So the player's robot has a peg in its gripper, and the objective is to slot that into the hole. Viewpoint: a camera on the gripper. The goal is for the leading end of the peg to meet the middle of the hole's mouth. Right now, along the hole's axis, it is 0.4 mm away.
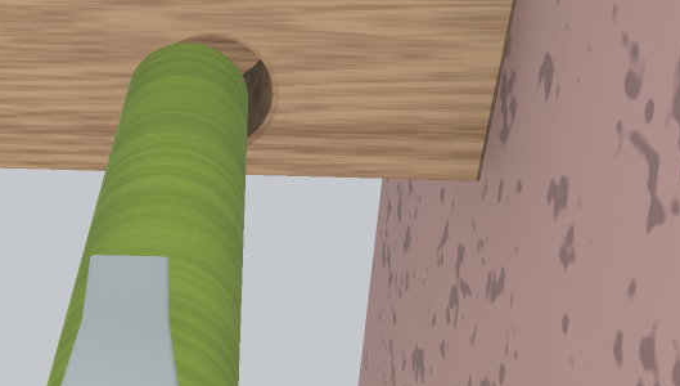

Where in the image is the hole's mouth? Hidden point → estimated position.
[211, 96]

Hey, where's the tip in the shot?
[188, 96]

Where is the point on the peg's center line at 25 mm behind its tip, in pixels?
[179, 150]

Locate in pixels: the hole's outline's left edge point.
[151, 91]

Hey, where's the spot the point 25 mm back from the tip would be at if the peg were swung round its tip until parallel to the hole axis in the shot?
[181, 153]

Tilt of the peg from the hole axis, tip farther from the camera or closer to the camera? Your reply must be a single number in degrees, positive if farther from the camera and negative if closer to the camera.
+1.1

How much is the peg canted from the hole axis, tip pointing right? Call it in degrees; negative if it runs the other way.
+0.8
